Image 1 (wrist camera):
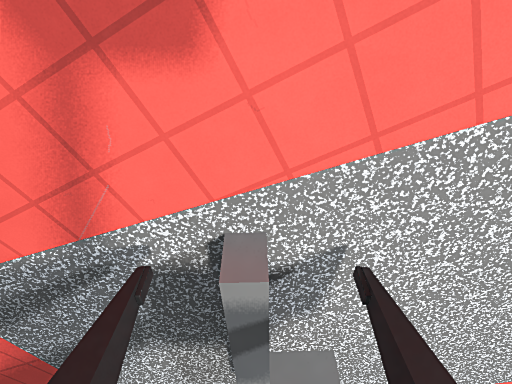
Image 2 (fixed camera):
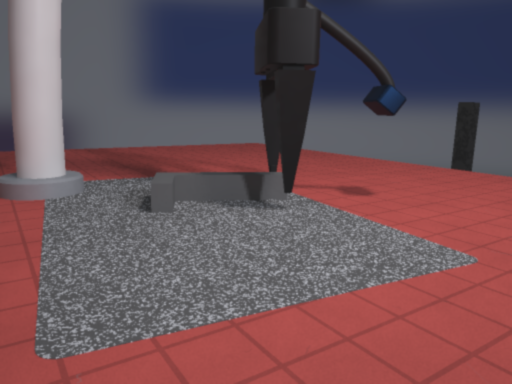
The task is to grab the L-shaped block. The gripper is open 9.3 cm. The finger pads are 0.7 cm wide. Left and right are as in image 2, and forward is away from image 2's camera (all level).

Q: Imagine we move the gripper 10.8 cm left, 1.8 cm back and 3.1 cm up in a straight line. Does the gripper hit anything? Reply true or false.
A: false
